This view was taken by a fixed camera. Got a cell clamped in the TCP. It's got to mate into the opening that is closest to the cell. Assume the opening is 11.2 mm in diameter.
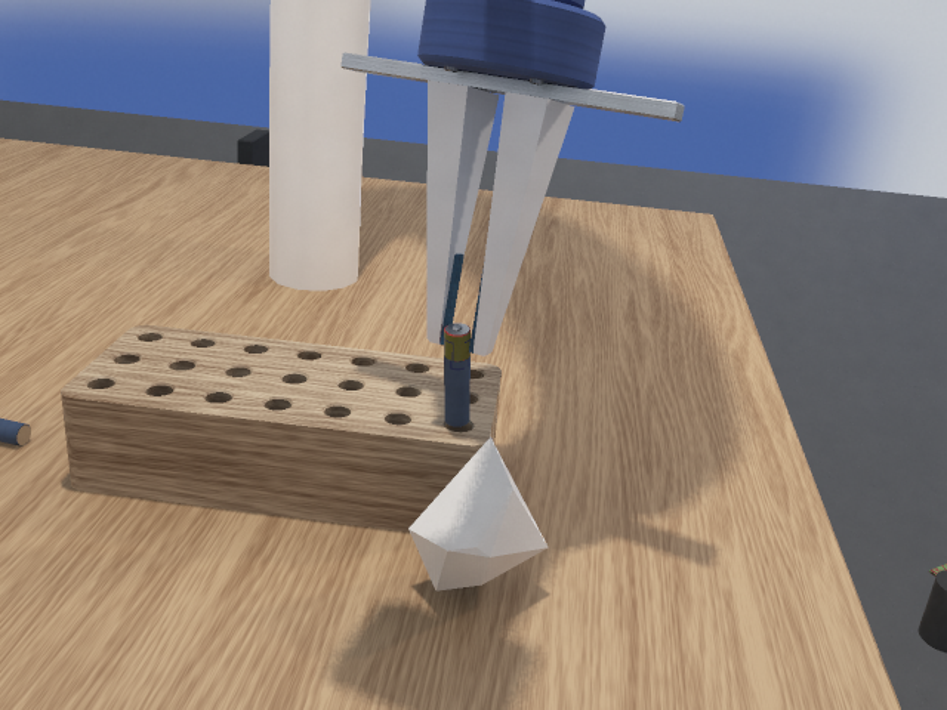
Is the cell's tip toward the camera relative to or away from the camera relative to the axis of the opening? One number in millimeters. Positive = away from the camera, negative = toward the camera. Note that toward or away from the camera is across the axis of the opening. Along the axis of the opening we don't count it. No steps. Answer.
0
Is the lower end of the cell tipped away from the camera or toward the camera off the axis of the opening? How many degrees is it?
Away, 7.8°
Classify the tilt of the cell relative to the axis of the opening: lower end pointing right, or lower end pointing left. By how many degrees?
Right, 3.4°
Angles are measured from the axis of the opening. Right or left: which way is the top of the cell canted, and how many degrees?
Left, 3.4 degrees
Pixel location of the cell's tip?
[456, 420]
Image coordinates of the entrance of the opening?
[458, 424]
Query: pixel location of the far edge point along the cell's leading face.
[457, 413]
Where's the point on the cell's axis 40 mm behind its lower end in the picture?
[457, 337]
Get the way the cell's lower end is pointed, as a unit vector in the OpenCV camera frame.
[-0.01, 0.85, 0.53]
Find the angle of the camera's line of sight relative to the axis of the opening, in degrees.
61.5°
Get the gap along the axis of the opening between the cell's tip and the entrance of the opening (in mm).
2 mm
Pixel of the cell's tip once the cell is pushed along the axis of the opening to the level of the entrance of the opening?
[456, 424]
